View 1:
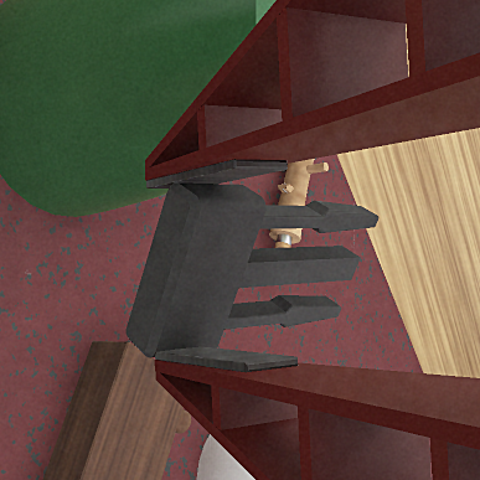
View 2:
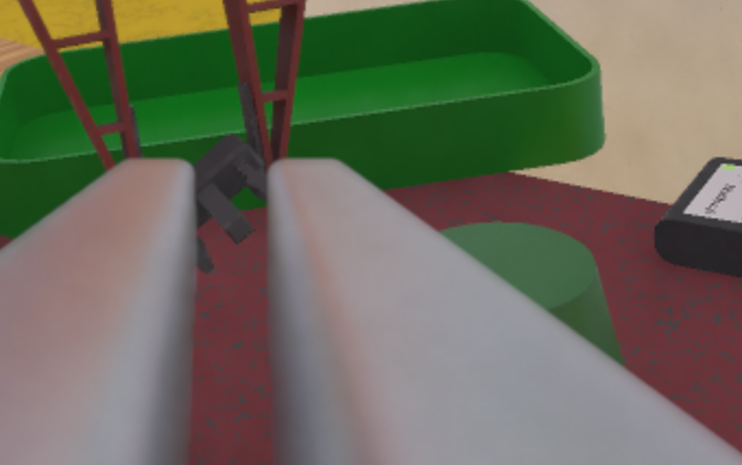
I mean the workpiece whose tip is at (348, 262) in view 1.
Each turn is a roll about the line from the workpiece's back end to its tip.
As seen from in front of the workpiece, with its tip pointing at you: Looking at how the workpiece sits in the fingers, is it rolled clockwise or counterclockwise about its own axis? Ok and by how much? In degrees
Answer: counterclockwise, 30 degrees
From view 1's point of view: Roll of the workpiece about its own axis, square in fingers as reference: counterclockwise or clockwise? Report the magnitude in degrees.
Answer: clockwise, 30 degrees
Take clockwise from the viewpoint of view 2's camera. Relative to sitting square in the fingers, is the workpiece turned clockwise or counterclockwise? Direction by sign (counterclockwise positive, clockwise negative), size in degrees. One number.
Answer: +30
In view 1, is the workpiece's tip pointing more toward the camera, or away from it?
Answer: away
